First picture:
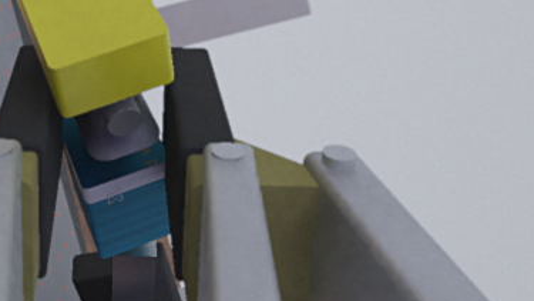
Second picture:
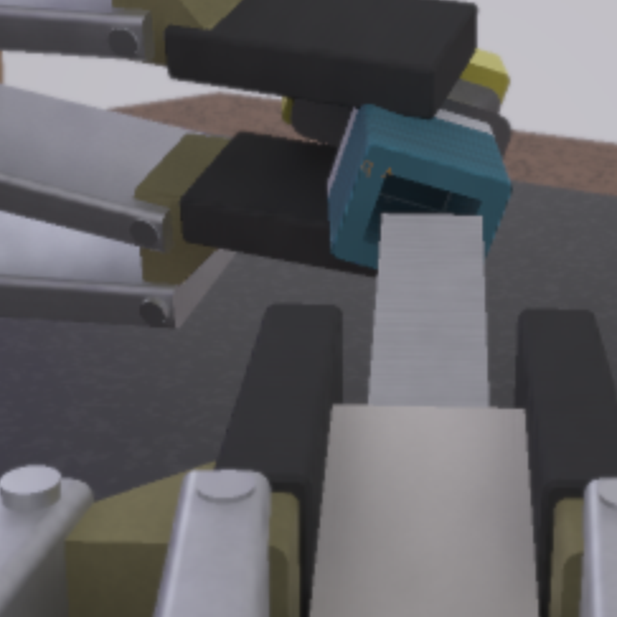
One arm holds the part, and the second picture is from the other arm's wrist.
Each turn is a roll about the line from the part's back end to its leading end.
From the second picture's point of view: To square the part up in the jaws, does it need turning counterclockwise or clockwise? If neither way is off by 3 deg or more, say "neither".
Counterclockwise

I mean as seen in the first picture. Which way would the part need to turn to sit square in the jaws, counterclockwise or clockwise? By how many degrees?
Clockwise, 19 deg

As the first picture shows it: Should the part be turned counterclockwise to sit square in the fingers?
No

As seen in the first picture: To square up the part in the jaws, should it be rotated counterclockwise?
No
